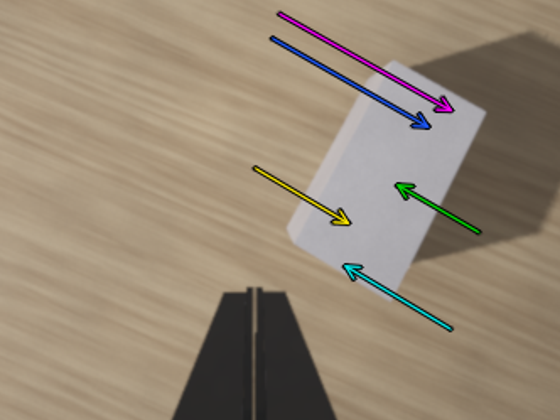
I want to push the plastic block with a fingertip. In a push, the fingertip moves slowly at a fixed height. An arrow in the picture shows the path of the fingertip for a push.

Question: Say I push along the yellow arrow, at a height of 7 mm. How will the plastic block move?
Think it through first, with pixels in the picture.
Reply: The push goes from [255, 168] to [348, 223].
In the picture, it goes mostly right.
The center of mass is at [377, 175]. Projected to the push's height, it's at [369, 174].
The push's line passes below the center of mass.
Pushing right, below the center of mass, turns it counterclockwise.
Answer: It slides, and turns counterclockwise by about 45° (seen from above).
